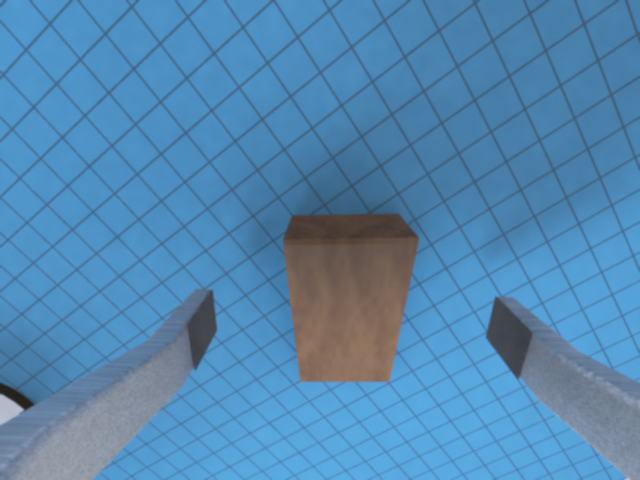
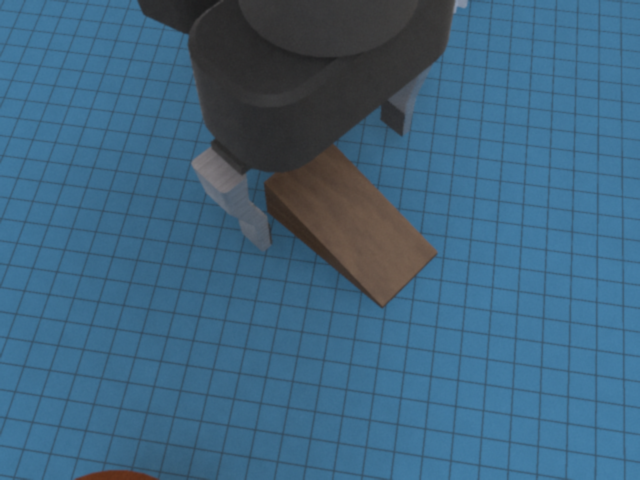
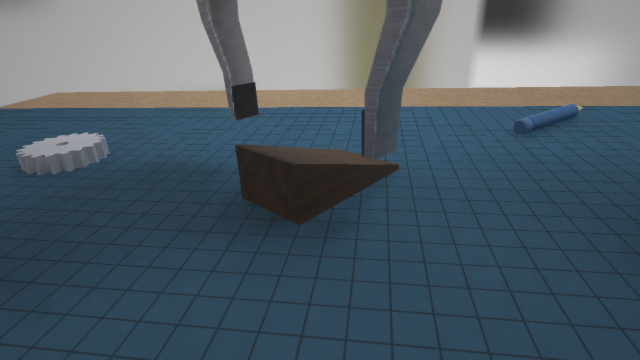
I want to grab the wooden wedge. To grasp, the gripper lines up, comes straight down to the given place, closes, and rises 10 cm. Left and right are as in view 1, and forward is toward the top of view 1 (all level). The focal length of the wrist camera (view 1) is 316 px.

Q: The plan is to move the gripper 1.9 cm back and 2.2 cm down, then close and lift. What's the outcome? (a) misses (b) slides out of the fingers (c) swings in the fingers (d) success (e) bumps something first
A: d

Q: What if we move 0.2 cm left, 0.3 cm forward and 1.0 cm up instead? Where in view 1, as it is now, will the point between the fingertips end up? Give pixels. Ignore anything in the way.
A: (346, 323)

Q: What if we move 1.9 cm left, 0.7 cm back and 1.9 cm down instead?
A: (300, 303)

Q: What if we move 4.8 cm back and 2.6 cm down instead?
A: (344, 372)

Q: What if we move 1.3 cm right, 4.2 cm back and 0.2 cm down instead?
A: (380, 404)

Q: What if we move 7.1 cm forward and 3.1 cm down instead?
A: (352, 89)

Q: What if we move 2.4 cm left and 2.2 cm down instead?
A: (288, 282)

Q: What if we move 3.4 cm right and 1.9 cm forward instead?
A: (462, 261)
